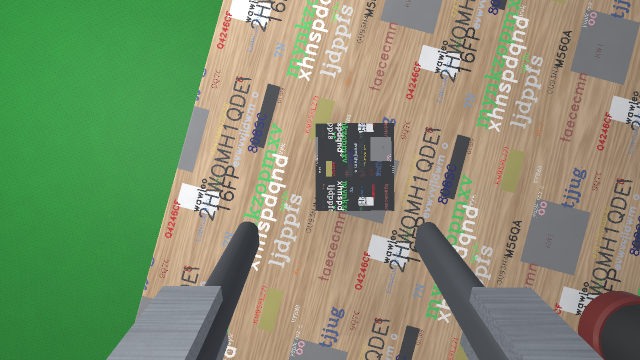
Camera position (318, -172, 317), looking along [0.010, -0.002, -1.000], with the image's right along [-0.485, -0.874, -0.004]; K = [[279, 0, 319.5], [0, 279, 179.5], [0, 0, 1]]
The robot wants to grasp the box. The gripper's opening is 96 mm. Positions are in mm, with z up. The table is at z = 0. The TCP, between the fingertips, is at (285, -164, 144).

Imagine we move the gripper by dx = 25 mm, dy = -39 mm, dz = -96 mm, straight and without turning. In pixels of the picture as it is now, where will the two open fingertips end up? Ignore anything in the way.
(304, 174) and (404, 174)

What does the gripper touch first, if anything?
Nothing
